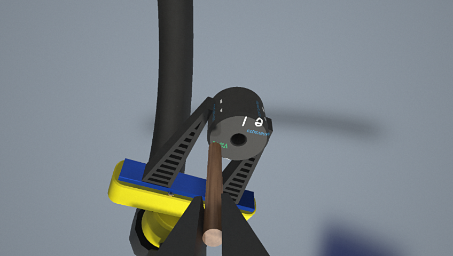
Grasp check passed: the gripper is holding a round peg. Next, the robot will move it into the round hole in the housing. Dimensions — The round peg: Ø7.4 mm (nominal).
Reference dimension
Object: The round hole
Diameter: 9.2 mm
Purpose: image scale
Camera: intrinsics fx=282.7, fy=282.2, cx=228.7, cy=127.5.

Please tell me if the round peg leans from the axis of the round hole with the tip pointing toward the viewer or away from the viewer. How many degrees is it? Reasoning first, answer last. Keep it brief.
If it were straight, the round peg would be seen about 41° from end-on
It's seen about 24° from end-on
Its tail end leans 41 - 24 = 17° toward the viewer, so its tip points away from the viewer
Answer: 17 deg away

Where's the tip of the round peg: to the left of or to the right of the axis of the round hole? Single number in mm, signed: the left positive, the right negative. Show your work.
Tip at (214, 148), round hole at (238, 139)
Gap along the axis ≈ 10.0 mm
Pushed straight in, it lands at (215, 137)
Its miss has a component of 23.3 px to the left
Scale that way ≈ 1.63 px/mm
Offset = 23.3 / 1.63 = 14.3 mm
Answer: +14.3

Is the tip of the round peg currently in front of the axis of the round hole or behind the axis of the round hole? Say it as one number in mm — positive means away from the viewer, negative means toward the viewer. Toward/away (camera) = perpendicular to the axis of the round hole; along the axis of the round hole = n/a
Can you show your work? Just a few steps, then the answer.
Tip at (214, 148), round hole at (238, 139)
Gap along the axis ≈ 10.0 mm
Pushed straight in, it lands at (215, 137)
Its miss has a component of 3.5 px toward the viewer
Scale that way ≈ 1.26 px/mm
Offset = 3.5 / 1.26 = 2.8 mm
Answer: -2.8
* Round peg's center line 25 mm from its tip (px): (214, 168)
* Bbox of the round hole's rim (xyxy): [231, 134, 245, 145]
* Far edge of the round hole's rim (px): (238, 145)
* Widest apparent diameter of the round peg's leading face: 13 px
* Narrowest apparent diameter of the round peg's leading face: 12 px
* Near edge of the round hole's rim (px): (238, 134)
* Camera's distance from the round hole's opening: 17.4 cm
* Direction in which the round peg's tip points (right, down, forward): [-0.04, -0.33, 0.94]
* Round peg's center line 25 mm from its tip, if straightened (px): (214, 180)
